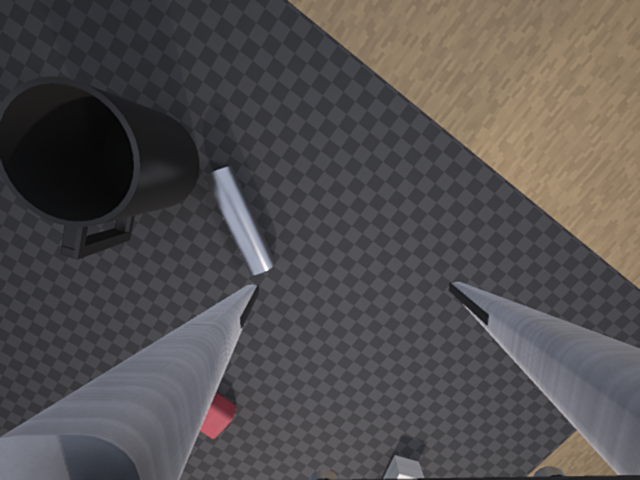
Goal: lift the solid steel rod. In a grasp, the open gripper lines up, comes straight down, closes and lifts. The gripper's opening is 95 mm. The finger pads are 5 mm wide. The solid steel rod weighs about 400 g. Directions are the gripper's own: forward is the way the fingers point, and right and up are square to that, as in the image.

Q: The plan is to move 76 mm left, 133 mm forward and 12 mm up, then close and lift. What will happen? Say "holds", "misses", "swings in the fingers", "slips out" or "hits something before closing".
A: holds

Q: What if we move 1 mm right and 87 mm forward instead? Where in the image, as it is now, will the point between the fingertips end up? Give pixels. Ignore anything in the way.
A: (342, 246)

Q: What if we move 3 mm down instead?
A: (353, 293)

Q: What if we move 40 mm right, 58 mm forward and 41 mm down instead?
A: (399, 310)

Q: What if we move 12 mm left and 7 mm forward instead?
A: (329, 283)
